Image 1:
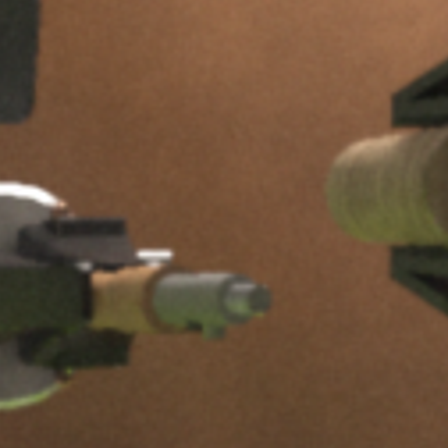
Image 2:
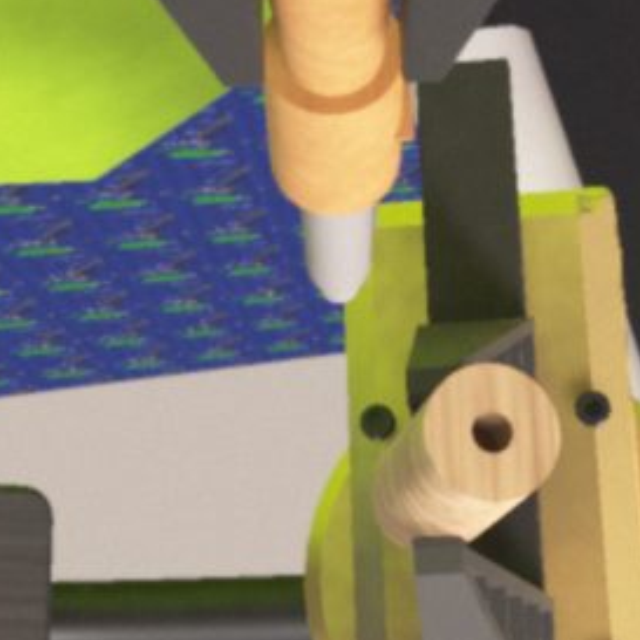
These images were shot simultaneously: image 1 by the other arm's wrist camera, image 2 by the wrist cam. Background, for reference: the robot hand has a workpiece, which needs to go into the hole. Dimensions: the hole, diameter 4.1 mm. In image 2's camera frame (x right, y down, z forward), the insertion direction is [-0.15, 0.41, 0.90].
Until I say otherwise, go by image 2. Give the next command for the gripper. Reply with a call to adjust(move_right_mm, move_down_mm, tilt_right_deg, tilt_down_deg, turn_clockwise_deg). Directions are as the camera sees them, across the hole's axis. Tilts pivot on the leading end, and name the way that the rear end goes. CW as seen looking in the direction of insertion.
adjust(15.3, 13.3, 9, 3, 0)
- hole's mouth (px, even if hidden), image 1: (374, 191)
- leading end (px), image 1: (259, 299)
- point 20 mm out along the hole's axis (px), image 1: (326, 194)
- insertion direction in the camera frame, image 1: [0.35, -0.03, -0.94]
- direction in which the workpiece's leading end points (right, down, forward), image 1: [0.49, -0.09, -0.87]
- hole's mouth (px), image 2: (492, 432)
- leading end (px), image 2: (339, 284)
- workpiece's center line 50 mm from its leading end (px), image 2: (332, 63)
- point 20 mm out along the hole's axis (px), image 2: (542, 384)
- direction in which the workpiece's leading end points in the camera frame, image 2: [0.01, 0.46, 0.89]
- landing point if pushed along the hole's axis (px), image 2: (335, 290)
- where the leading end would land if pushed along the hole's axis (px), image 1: (264, 300)
